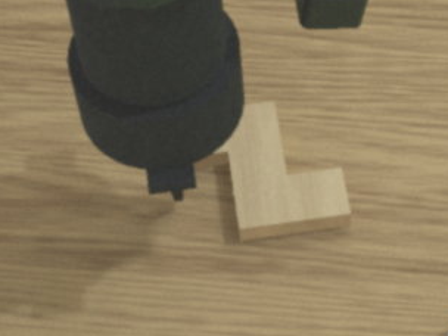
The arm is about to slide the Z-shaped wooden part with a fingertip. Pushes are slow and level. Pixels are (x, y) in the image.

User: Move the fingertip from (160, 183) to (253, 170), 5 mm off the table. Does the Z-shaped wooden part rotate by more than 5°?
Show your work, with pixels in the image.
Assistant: In the image, it goes mostly right.
The center of mass is at (257, 169).
The push's line passes through the center of mass.
Pushing right, through the center of mass, slides it with almost no turn.
Answer: No.
